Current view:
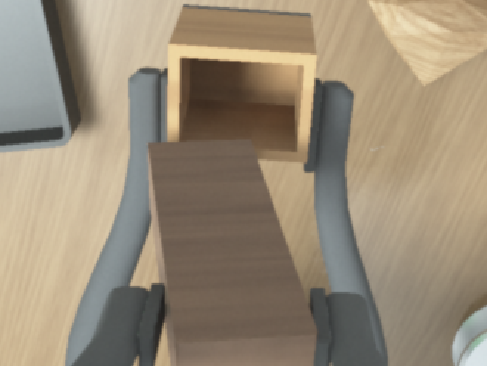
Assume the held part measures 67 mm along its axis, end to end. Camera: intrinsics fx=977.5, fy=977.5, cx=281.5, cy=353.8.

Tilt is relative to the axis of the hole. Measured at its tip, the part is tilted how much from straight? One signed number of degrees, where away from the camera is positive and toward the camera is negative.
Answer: -2.9°
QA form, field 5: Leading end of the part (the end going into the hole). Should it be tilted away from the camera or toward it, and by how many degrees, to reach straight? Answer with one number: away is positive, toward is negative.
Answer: 2.9°
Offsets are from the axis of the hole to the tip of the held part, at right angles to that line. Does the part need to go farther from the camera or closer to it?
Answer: Closer to the camera, by 13.4 mm.
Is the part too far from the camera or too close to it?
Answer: Too far from the camera, by 13.4 mm.
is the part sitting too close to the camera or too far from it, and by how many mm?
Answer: too far from the camera, 13.4 mm
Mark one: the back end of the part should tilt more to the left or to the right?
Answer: left
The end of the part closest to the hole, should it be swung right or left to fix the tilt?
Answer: It should be swung right.
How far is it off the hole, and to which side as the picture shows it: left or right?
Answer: 5.8 mm to the left
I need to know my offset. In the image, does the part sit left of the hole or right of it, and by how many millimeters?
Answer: Left of it, 5.8 mm
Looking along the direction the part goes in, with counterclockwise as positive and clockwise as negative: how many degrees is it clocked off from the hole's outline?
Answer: 2.0°
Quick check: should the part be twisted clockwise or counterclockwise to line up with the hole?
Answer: clockwise
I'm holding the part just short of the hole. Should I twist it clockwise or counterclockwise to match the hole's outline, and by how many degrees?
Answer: Clockwise, 2.0 degrees.
